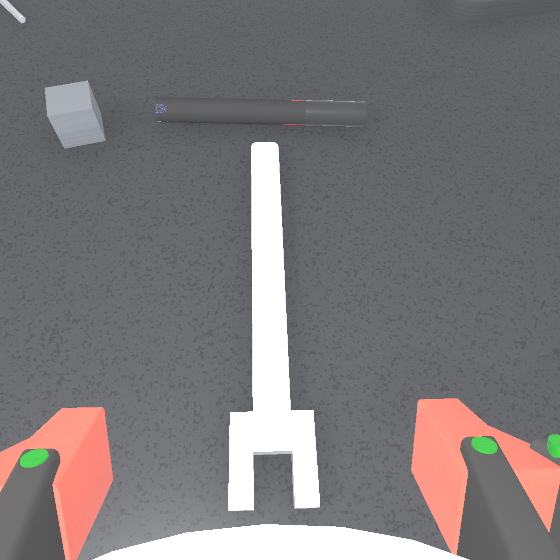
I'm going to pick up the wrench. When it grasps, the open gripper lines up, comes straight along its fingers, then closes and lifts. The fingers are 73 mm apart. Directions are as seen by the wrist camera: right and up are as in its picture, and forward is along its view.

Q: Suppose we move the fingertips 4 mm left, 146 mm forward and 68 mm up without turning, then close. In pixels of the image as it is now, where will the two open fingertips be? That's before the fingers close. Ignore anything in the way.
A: (201, 229) and (330, 228)

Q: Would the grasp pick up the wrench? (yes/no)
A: yes
